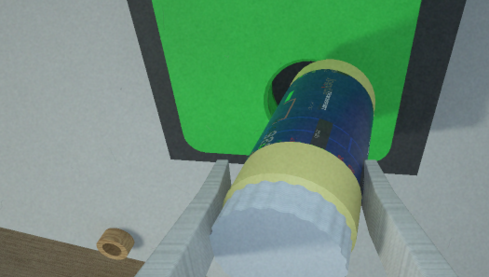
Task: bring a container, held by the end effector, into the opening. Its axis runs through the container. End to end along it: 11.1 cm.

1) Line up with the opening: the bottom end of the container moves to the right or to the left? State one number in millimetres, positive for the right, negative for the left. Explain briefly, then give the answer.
Leading end at (331, 101), opening at (309, 105)
Gap along the axis ≈ 14.6 mm
Pushed straight in, it lands at (332, 89)
Its miss has a component of 20.7 px to the right
Scale that way ≈ 1.7 px/mm
Offset = 20.7 / 1.7 = 12.2 mm
Answer: -12.2

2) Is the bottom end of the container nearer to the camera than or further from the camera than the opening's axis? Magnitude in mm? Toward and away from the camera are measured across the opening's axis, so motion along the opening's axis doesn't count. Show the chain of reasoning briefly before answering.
Leading end at (331, 101), opening at (309, 105)
Gap along the axis ≈ 14.6 mm
Pushed straight in, it lands at (332, 89)
Its miss has a component of 18.0 px nearer to the camera
Scale that way ≈ 1.58 px/mm
Offset = 18.0 / 1.58 = 11.4 mm
Answer: nearer, 11.4 mm

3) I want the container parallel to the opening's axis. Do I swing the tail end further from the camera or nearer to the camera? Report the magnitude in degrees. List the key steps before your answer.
Leading end at (331, 101)
50 mm back along its center line: (313, 152)
If it were straight, that would be at (328, 153)
The difference has a component of 1.2 px further from the camera
At about 1.89 px/mm, that's 1.2 / 1.89 = 0.6 mm
Its tail end leans asin(0.6 / 50) = 1° that way, so its leading end points nearer to the camera
Answer: nearer, 1°

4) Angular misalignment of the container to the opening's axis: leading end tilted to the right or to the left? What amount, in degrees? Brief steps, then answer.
Leading end at (331, 101)
50 mm back along its center line: (313, 152)
If it were straight, that would be at (328, 153)
The difference has a component of 14.6 px to the left
At about 2.29 px/mm, that's 14.6 / 2.29 = 6.4 mm
Its tail end leans asin(6.4 / 50) = 7° that way, so its leading end points to the right
Answer: right, 7°
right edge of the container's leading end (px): (370, 107)
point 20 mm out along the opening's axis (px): (306, 121)
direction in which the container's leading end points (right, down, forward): [0.23, -0.63, 0.74]
